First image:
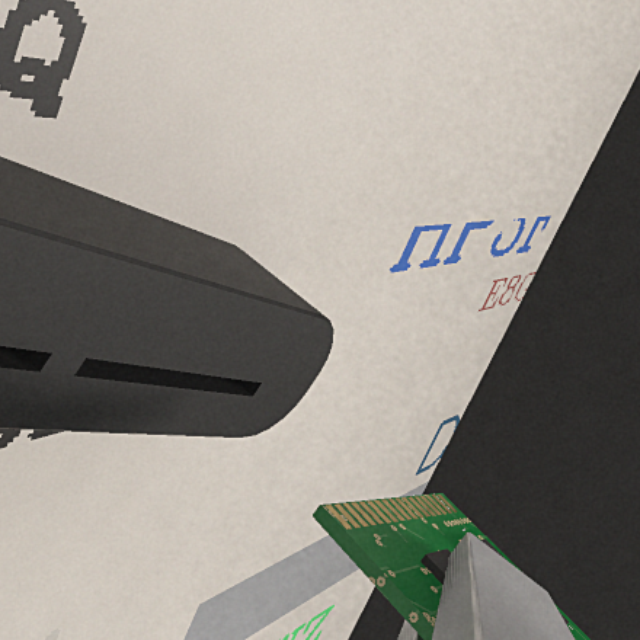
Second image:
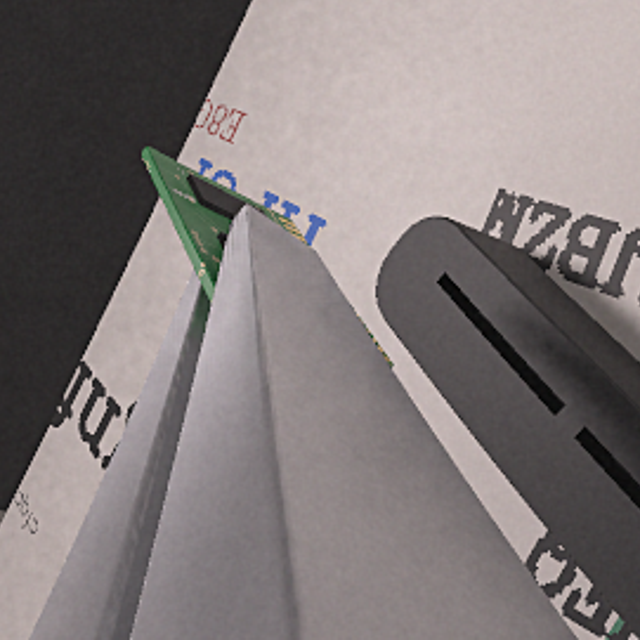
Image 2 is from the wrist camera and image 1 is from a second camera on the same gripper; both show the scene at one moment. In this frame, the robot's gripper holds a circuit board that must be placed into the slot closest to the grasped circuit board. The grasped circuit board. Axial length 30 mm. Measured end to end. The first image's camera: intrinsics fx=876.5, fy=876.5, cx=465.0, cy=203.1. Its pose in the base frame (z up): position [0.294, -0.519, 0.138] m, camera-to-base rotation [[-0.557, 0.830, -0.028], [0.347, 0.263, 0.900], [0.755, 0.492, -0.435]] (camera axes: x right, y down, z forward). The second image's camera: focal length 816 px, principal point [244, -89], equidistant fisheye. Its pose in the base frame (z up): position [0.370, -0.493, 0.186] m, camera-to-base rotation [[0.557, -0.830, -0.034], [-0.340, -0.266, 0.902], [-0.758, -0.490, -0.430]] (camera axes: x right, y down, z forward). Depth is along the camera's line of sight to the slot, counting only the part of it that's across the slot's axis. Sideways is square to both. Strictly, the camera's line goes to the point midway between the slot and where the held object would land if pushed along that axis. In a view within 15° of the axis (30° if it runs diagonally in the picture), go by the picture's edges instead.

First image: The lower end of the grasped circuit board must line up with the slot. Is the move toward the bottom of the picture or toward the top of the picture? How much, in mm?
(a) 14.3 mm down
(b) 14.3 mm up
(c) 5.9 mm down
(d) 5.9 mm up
c
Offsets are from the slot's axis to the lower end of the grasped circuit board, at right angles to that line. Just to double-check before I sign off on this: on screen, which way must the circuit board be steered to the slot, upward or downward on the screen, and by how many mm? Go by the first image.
Downward, 5.9 mm
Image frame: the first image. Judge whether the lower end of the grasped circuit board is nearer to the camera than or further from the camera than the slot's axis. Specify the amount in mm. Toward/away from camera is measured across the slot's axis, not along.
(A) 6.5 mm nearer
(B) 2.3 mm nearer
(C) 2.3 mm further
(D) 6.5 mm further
D
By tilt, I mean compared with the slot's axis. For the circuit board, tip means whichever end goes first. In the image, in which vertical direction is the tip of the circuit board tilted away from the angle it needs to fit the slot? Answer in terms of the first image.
Up
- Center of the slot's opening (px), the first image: [181, 379]
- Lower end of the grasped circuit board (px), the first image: [385, 501]
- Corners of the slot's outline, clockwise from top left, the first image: [86, 357], [262, 382], [252, 396], [73, 375]
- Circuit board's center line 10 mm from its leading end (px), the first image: [441, 559]
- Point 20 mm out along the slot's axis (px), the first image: [281, 474]
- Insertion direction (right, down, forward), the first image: [-0.75, -0.49, 0.43]
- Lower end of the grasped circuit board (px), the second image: [335, 290]
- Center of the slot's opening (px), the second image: [496, 339]
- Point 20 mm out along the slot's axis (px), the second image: [420, 320]
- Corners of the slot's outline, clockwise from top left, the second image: [444, 271], [565, 404], [555, 416], [436, 282]
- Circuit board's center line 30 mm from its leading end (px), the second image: [178, 221]
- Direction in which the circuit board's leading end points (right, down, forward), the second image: [0.72, 0.55, 0.43]
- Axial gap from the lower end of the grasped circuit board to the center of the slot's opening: 30.3 mm
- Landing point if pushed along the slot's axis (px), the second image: [457, 325]
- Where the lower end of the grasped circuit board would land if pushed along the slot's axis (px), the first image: [231, 364]
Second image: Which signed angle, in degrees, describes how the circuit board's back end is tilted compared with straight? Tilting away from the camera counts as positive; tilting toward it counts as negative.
-2°
